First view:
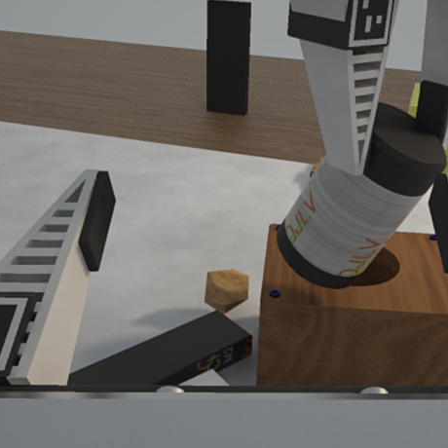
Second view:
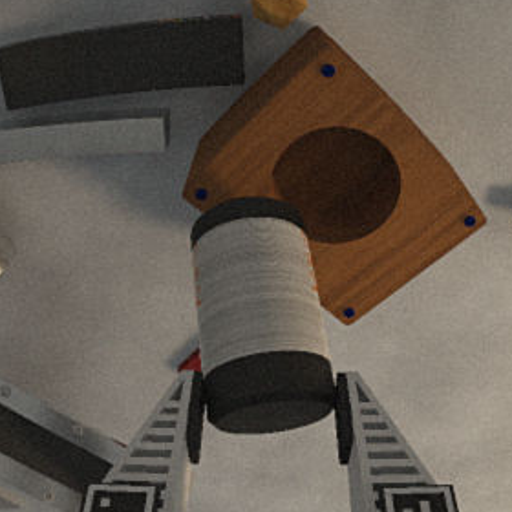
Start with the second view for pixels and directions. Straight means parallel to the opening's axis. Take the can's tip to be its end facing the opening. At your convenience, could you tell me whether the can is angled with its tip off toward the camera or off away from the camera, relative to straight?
Toward
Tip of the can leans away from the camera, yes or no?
No
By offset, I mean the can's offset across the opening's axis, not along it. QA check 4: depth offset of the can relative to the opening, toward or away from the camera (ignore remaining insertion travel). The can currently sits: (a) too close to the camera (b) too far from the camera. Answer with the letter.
b
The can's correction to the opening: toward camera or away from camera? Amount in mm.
Toward camera, 4.9 mm.
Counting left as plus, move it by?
-29.6 mm
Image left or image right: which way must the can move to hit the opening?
Image right
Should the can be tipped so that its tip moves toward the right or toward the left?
Its tip should move toward the right.
